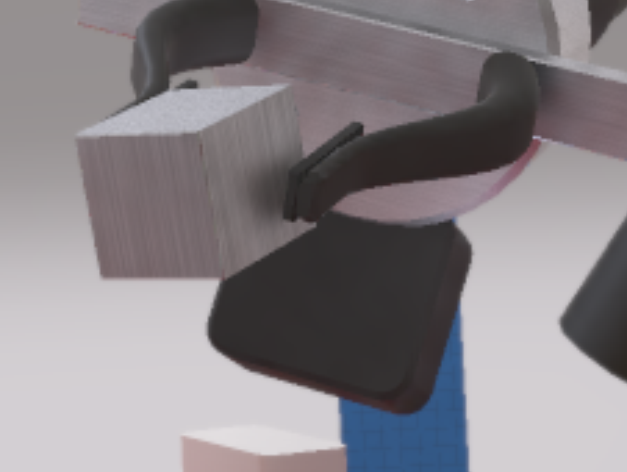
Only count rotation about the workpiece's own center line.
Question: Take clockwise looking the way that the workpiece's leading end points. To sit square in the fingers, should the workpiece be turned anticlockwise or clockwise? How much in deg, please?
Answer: anticlockwise, 19 degrees
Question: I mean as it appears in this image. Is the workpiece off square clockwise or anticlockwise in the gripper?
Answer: anticlockwise
